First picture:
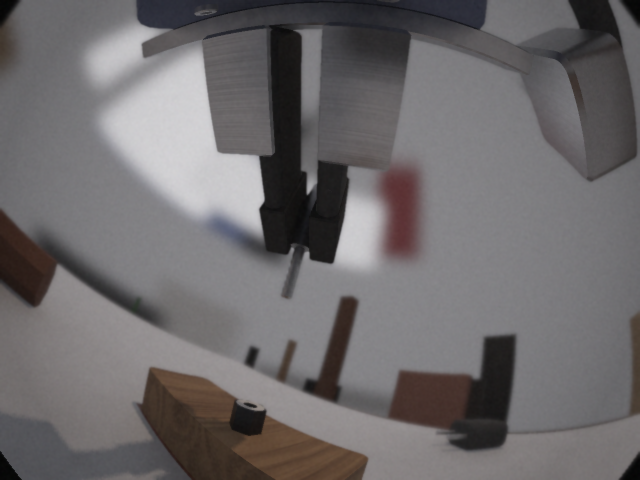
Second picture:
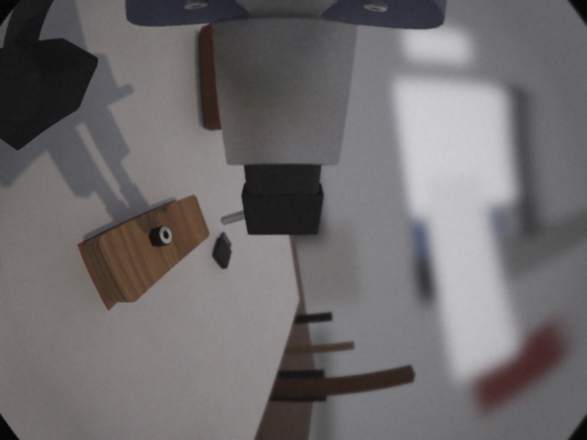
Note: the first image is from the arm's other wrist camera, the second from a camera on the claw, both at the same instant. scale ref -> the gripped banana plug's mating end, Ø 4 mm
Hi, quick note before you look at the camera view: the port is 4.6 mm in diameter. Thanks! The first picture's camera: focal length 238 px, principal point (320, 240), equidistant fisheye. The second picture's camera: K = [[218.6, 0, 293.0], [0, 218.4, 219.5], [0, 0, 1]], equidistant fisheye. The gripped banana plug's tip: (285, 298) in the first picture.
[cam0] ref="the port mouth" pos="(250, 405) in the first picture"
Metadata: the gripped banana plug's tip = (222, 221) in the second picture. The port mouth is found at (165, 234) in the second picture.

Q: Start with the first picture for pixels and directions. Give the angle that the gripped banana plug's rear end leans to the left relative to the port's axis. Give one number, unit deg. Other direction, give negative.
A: 0
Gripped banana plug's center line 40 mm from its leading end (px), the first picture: (316, 195)
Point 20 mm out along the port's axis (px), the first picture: (265, 347)
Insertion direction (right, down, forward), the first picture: [-0.22, 0.88, -0.43]
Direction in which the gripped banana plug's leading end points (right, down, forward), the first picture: [-0.24, 0.89, -0.38]
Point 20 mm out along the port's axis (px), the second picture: (194, 226)
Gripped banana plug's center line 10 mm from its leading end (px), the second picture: (241, 215)
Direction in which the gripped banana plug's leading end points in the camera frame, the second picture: [-0.94, 0.25, 0.23]
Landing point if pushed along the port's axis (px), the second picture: (164, 237)
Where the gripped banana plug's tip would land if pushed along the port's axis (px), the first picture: (257, 407)
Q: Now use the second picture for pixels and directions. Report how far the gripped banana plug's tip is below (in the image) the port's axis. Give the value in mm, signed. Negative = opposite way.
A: 1.2
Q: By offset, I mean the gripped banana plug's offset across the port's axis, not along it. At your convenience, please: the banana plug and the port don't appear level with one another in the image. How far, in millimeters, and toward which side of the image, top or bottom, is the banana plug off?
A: Toward the bottom, 1.2 mm
